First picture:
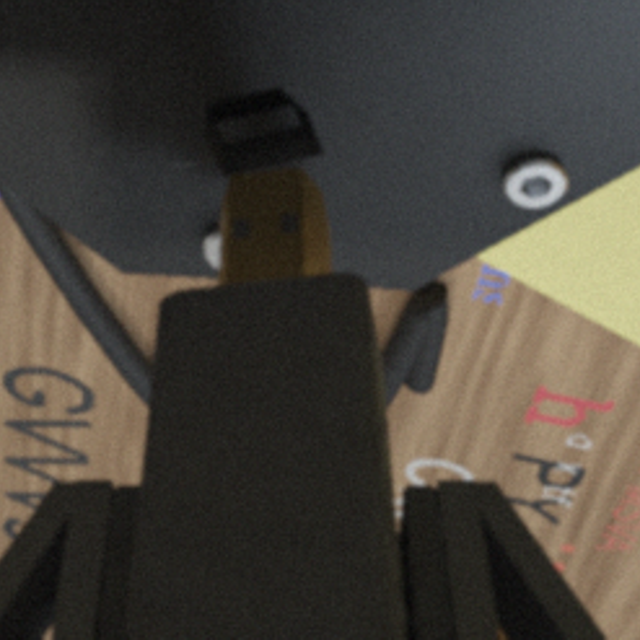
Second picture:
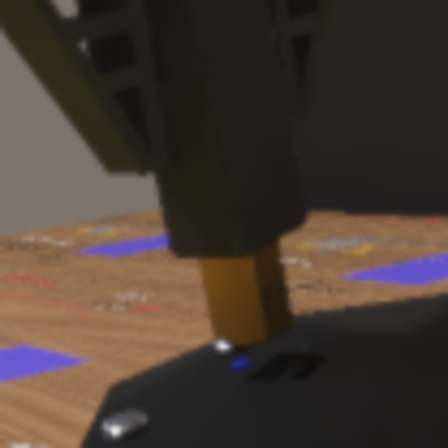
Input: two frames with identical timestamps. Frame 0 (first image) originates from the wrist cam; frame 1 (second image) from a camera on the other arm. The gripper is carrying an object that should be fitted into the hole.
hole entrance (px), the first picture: (258,131)
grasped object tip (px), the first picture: (273,202)
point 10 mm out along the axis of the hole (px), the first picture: (257,228)
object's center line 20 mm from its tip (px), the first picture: (273,438)
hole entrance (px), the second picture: (289,366)
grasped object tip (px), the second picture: (257,333)
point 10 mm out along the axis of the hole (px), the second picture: (275,290)
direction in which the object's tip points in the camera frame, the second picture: [0.19, 0.94, 0.29]
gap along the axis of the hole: 4.4 mm
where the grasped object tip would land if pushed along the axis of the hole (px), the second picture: (264,366)
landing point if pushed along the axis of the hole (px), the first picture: (273,161)
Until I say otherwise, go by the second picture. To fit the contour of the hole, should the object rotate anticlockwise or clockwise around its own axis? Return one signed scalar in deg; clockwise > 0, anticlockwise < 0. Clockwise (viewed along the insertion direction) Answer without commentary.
-8
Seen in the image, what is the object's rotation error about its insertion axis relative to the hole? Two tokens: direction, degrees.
clockwise 8
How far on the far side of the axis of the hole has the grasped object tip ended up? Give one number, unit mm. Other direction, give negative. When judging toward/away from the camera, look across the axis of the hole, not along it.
1.7
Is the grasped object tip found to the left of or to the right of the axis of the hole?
left
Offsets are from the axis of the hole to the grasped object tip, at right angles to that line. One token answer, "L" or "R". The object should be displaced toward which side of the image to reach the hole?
R
